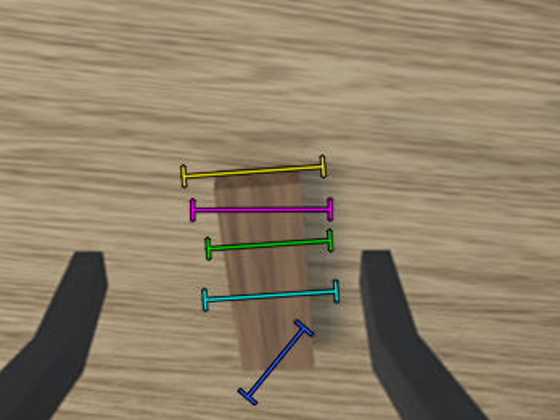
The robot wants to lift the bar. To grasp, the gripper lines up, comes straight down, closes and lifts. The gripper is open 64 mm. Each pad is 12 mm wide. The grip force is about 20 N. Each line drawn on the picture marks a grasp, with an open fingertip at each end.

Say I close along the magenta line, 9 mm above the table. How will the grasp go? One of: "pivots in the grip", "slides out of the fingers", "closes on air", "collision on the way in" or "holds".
holds
